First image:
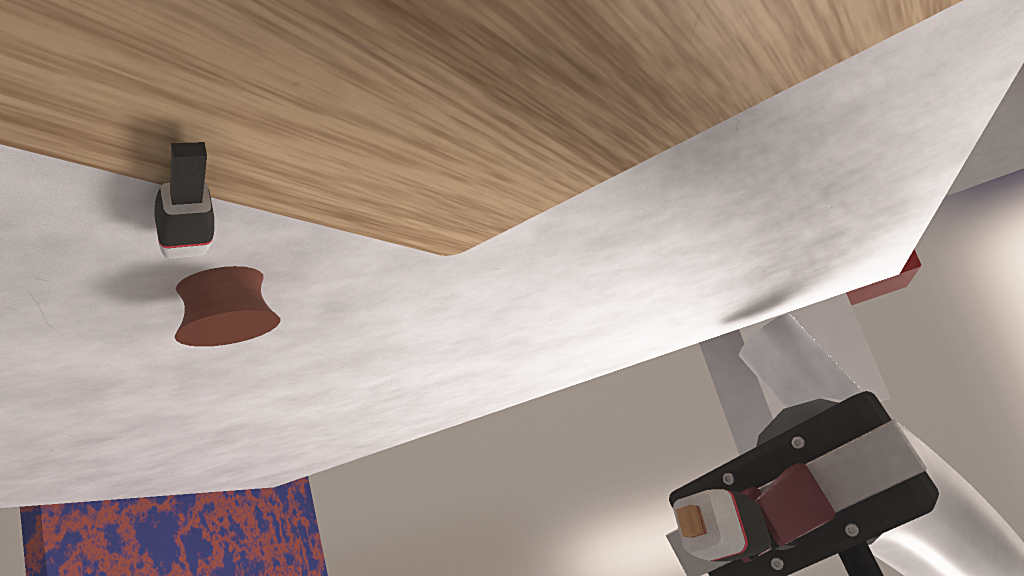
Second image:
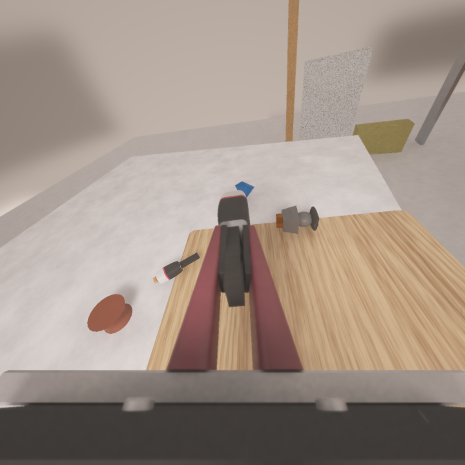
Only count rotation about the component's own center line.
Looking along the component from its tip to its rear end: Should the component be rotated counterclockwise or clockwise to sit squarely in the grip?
Counterclockwise

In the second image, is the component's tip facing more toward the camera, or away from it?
Away

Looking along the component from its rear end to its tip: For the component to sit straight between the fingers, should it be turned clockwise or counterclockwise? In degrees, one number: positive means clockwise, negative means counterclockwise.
+8
